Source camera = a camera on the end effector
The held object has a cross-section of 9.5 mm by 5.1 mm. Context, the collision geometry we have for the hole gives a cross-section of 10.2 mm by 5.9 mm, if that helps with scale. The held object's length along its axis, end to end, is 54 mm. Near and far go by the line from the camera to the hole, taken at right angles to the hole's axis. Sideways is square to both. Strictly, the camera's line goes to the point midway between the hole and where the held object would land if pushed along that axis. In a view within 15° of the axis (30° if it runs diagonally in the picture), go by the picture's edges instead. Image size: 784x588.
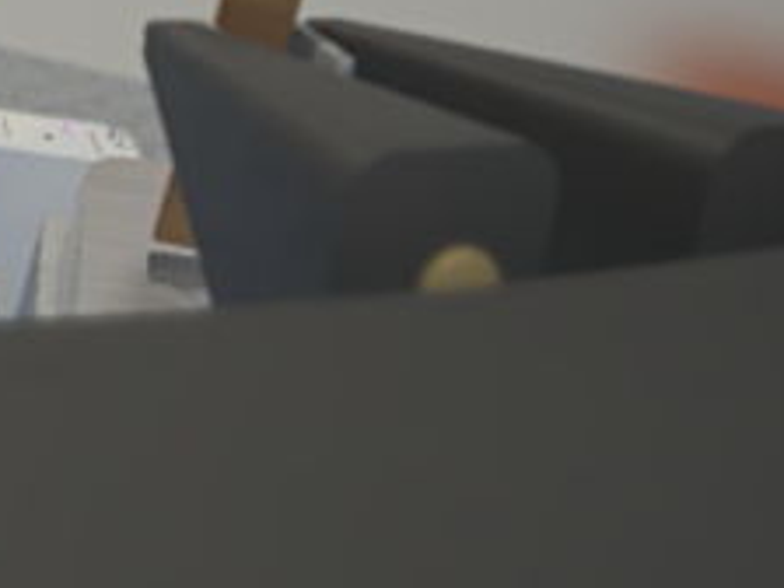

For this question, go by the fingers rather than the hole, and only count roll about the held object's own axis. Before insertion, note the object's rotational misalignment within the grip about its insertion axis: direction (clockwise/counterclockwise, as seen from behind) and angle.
Clockwise, 20°
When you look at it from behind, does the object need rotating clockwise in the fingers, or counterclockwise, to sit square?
counterclockwise
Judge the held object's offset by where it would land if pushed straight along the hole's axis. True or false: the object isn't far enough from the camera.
False
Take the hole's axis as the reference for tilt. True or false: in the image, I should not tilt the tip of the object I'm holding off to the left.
False
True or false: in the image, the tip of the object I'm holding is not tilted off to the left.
True
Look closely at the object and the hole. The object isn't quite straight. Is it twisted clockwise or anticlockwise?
clockwise
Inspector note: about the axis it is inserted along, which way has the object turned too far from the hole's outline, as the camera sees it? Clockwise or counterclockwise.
clockwise
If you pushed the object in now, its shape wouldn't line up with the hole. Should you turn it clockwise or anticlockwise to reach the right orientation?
Turn it anticlockwise.
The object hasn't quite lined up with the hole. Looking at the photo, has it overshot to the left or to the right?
It has overshot to the left.
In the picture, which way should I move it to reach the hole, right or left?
right
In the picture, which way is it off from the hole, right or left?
left
